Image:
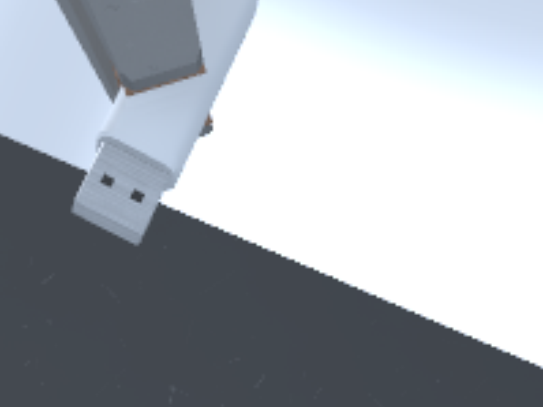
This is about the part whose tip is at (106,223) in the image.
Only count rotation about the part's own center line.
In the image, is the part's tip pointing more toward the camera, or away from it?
toward
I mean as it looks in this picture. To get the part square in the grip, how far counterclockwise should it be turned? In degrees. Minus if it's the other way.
21
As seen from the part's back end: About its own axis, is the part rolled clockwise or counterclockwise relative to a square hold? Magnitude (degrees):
21 deg counterclockwise
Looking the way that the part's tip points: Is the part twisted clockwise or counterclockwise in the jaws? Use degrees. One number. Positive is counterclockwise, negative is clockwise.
21
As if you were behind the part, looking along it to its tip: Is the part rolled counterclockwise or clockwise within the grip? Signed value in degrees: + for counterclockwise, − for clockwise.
21
